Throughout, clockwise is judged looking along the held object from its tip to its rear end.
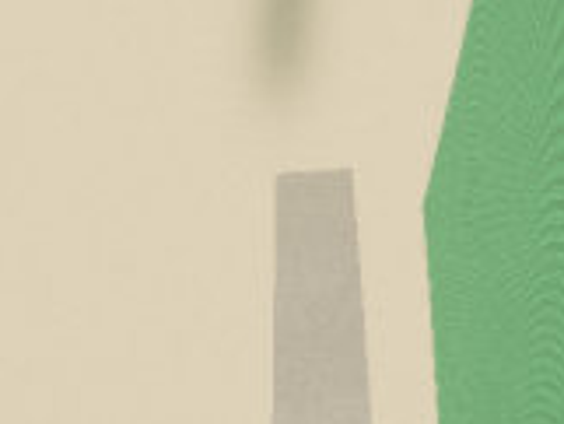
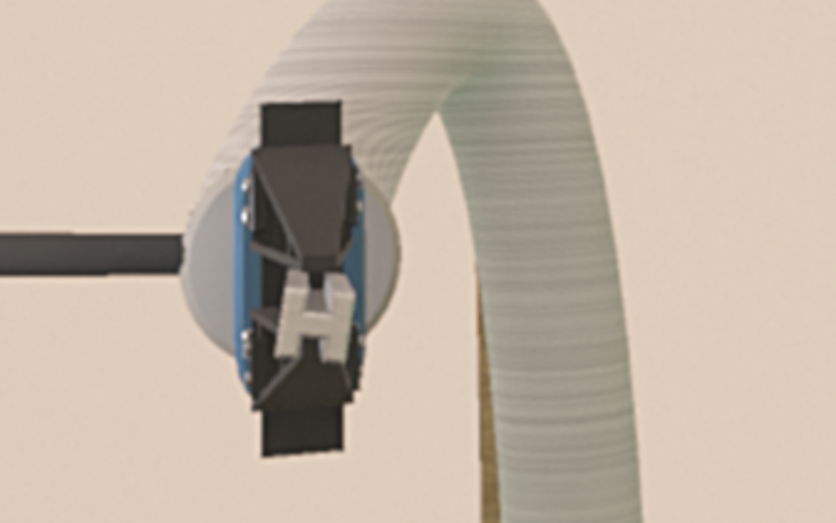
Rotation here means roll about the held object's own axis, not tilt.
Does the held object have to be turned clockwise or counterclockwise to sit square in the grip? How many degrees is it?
counterclockwise, 9°
